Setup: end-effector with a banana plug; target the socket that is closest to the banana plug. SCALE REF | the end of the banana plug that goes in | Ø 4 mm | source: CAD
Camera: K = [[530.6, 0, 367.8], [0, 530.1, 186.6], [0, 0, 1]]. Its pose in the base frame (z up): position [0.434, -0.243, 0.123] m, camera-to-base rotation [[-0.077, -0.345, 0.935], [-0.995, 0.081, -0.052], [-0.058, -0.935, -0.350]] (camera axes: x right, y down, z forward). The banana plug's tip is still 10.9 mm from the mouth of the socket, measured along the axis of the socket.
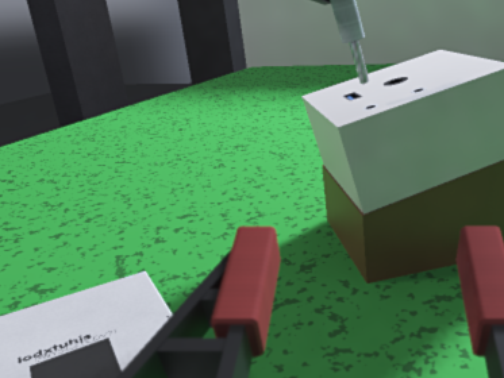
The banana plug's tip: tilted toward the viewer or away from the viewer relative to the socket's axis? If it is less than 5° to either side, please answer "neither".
neither
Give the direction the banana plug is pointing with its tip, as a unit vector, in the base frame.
[0.05, -0.20, -0.98]
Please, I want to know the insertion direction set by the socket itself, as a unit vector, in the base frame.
[0.05, -0.20, -0.98]
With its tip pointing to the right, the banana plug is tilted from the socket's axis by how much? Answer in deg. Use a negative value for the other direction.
0.0
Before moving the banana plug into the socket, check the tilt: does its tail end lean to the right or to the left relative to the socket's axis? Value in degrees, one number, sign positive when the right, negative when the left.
0.0
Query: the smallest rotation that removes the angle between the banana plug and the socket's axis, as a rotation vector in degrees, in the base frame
[0, 0, 0]
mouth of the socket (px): x=370, y=107
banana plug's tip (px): x=365, y=83
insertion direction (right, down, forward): [0.25, 0.88, 0.40]
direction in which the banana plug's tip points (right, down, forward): [0.25, 0.88, 0.40]
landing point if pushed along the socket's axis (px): x=371, y=108
